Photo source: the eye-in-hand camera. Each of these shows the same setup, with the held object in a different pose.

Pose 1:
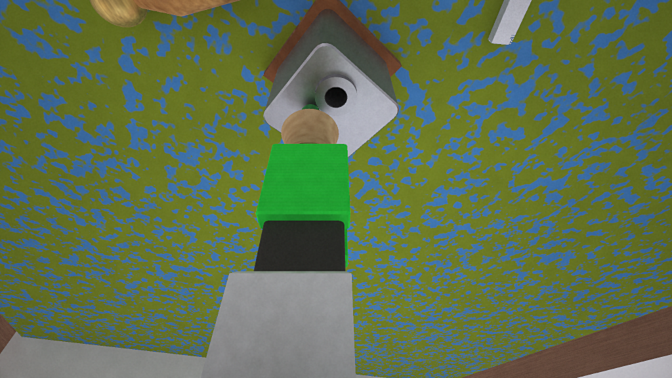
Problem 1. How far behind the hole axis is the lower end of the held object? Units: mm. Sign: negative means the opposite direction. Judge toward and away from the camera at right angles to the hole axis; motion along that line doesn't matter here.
8

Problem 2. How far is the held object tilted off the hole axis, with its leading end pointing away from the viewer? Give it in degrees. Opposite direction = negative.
1

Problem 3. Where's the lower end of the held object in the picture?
[310, 112]

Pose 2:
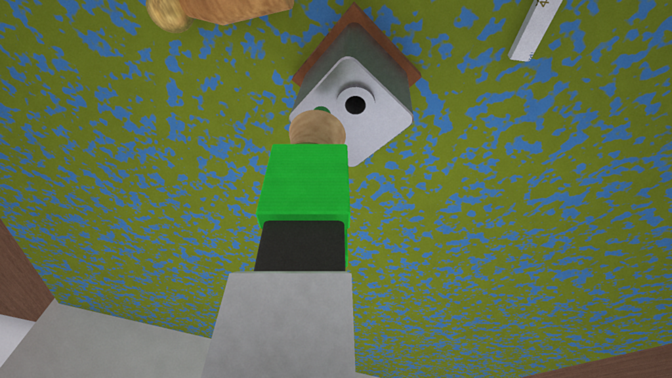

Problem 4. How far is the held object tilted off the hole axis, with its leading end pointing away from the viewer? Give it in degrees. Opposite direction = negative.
3

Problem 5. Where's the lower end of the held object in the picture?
[321, 114]

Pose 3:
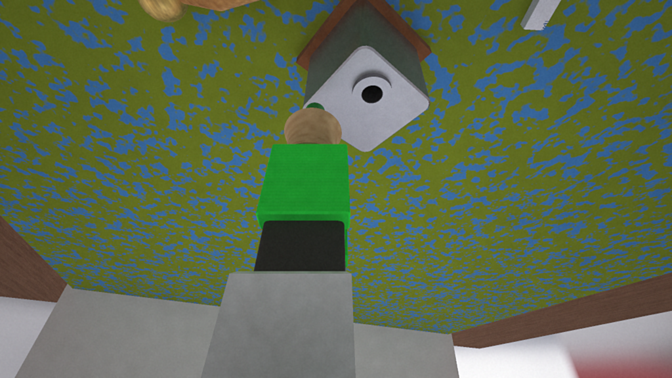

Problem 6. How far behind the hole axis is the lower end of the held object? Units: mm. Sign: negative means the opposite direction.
1

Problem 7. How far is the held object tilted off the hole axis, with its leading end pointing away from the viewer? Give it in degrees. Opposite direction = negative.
8

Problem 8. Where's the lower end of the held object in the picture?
[315, 110]
